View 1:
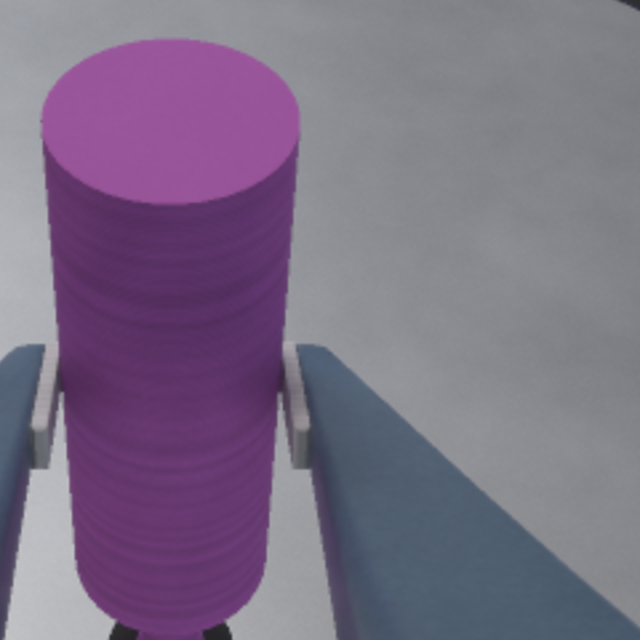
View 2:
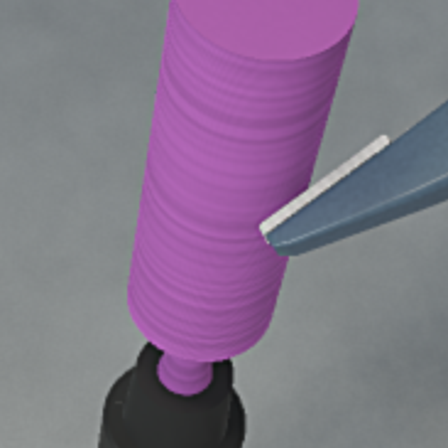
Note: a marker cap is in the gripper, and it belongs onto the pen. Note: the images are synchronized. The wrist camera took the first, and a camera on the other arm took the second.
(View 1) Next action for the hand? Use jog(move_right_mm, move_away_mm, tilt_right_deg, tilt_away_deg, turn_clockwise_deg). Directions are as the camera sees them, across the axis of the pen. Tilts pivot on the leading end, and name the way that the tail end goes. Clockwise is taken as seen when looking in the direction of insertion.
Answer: jog(0.0, 0.0, 0, 0, 0)
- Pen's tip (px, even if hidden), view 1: [170, 604]
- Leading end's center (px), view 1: [170, 555]
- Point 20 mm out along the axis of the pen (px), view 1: [170, 492]
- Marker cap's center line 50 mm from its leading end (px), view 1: [170, 193]
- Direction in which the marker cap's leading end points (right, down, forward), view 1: [0.00, 0.67, 0.75]
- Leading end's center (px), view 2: [200, 300]
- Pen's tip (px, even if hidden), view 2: [192, 338]
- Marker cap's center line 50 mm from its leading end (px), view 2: [255, 40]
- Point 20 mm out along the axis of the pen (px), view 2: [210, 253]
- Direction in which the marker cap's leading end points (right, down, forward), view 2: [-0.10, 0.53, 0.84]
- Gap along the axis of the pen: 0.0093 m
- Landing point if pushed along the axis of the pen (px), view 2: [192, 338]
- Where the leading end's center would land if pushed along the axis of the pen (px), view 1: [170, 604]
